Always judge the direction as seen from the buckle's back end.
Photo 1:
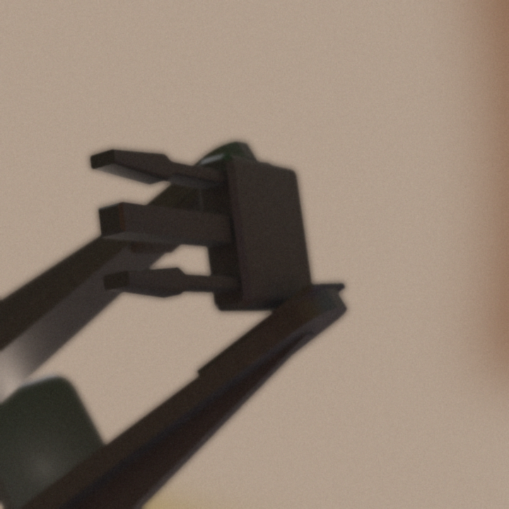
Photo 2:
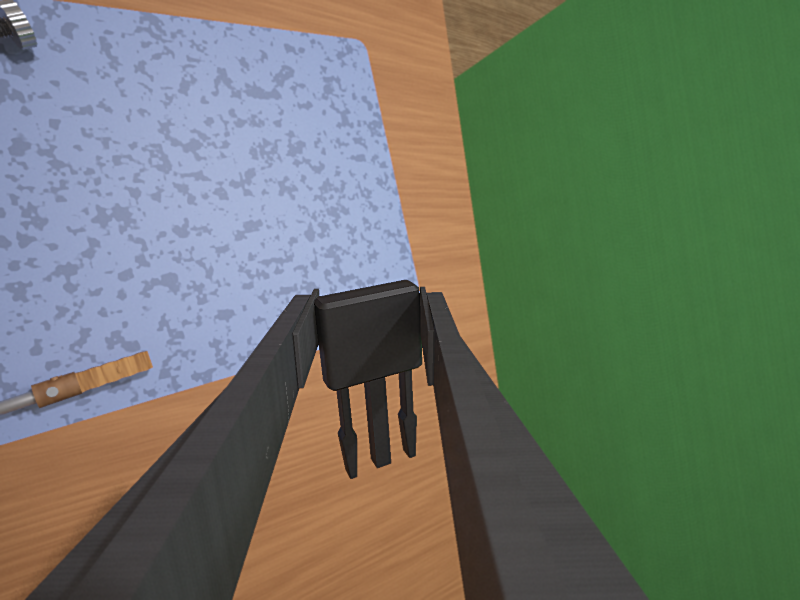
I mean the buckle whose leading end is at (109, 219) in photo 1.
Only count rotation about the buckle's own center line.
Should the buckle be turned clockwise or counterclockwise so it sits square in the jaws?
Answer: Clockwise
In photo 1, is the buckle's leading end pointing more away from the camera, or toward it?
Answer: Toward
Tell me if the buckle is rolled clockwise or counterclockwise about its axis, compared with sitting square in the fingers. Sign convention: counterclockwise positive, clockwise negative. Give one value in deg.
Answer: 24
